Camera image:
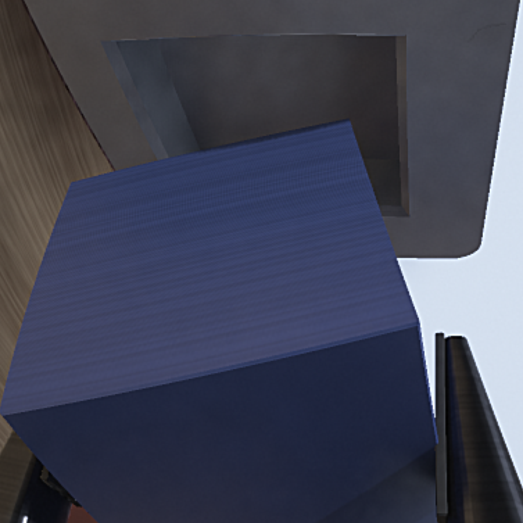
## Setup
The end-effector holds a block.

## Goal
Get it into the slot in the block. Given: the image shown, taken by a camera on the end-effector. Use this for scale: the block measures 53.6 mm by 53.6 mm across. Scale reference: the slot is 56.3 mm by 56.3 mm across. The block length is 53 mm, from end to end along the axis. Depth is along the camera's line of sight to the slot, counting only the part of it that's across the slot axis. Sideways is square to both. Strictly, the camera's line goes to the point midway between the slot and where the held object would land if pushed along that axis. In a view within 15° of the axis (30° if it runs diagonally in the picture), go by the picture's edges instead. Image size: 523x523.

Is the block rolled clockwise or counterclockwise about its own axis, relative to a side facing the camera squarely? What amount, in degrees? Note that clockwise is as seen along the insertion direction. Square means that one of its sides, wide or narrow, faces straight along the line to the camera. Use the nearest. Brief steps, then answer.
Across its leading end, its midline runs from x=120, y=291 to x=368, y=235
Square to the camera, that would run from x=112, y=266 to x=368, y=259
So it's rolled about 14° counterclockwise
So: counterclockwise, 14°
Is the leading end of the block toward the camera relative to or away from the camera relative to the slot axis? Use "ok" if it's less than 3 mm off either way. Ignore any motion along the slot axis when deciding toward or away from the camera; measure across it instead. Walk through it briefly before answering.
Leading end at x=240, y=263, slot at x=270, y=139
Gap along the axis ≈ 27.5 mm
Pushed straight in, it lands at x=262, y=154
Its miss has a component of 16.7 px away from the camera
Scale that way ≈ 2.72 px/mm
Offset = 16.7 / 2.72 = 6.1 mm
So: away
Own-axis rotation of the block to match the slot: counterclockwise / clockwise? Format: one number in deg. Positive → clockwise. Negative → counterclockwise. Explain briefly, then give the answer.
Across its leading end, its midline runs from x=120, y=291 to x=368, y=235
Matched to the slot, that would run from x=118, y=286 to x=368, y=239
So it's rolled about 3° counterclockwise
So: +3
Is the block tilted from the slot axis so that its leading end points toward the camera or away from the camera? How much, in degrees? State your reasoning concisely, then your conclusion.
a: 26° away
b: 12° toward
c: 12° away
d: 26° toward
If it were straight, the block would be seen about 64° from end-on
It's seen about 38° from end-on
Its tail end leans 64 - 38 = 26° toward the camera, so its leading end points away from the camera
So: a
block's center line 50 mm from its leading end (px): x=258, y=475
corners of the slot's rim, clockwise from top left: x=112, y=48, x=395, y=43, x=401, y=212, x=189, y=207
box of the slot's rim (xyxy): [112, 43, 401, 212]
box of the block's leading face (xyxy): [71, 117, 385, 376]
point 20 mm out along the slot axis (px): x=253, y=217
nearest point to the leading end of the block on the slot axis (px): x=247, y=250
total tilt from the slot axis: 28°
